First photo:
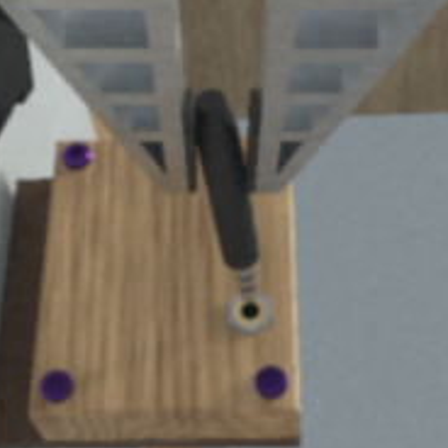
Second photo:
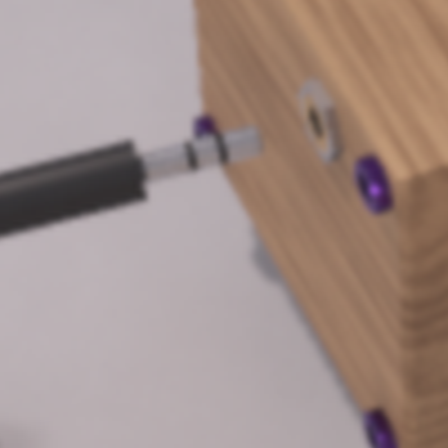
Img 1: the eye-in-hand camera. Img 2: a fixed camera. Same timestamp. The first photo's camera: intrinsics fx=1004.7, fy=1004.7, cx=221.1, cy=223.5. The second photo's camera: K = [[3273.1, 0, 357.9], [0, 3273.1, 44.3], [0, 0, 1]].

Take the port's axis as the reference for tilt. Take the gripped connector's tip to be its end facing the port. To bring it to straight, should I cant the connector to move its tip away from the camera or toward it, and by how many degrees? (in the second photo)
Tip away from the camera, 9°
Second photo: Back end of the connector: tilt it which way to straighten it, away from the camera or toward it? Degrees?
Toward the camera, 9°
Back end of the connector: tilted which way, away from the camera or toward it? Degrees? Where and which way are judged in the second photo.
Away from the camera, 9°
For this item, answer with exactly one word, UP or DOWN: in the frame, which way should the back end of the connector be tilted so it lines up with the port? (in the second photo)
DOWN
